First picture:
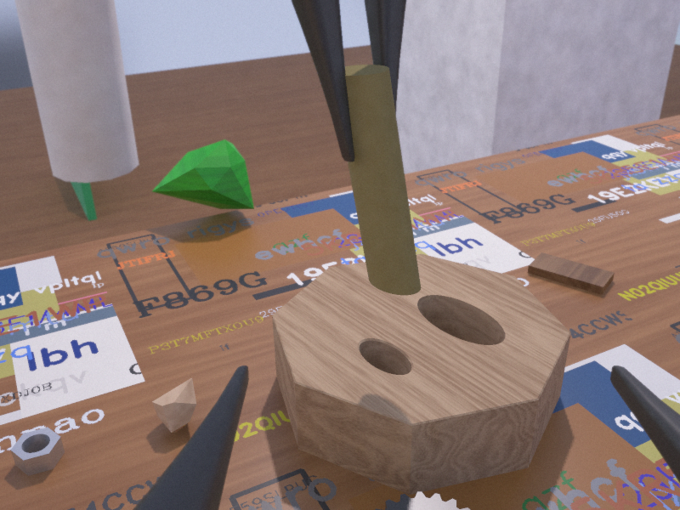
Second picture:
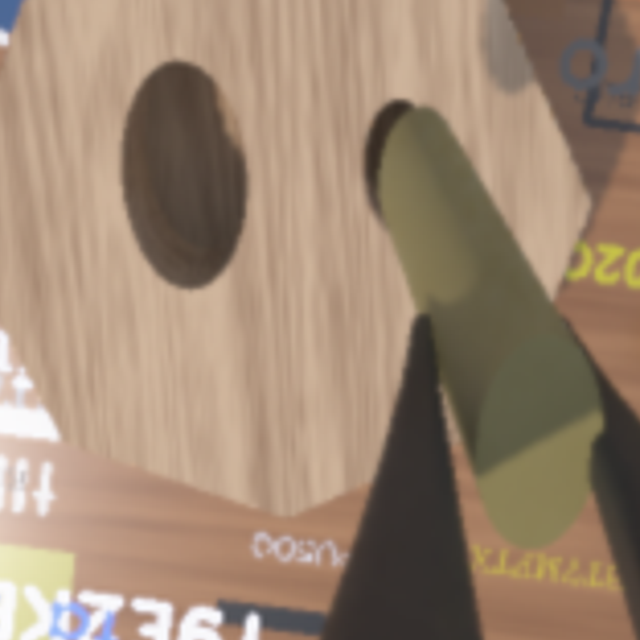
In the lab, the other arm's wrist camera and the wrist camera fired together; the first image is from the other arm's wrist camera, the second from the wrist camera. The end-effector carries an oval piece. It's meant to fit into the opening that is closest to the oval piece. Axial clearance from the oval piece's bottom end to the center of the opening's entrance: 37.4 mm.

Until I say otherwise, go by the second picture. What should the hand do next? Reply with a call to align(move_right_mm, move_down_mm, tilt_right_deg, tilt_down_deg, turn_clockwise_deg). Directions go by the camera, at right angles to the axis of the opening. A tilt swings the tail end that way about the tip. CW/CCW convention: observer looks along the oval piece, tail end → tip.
align(-1.1, 5.9, -6, -8, -3)
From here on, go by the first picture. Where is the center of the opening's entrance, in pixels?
(384, 355)
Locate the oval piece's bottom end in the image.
(394, 282)
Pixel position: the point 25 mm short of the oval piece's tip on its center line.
(384, 220)
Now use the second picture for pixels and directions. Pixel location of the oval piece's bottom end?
(420, 180)
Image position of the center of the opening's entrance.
(401, 167)
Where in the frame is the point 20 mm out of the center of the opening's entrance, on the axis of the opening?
(407, 191)
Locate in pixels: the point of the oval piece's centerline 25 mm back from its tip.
(447, 241)
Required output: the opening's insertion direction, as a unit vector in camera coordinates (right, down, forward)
[0.01, -0.17, 0.99]
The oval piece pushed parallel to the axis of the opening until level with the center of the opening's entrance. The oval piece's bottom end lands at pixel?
(407, 138)
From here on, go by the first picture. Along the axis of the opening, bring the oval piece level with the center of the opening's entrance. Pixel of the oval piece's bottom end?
(392, 364)
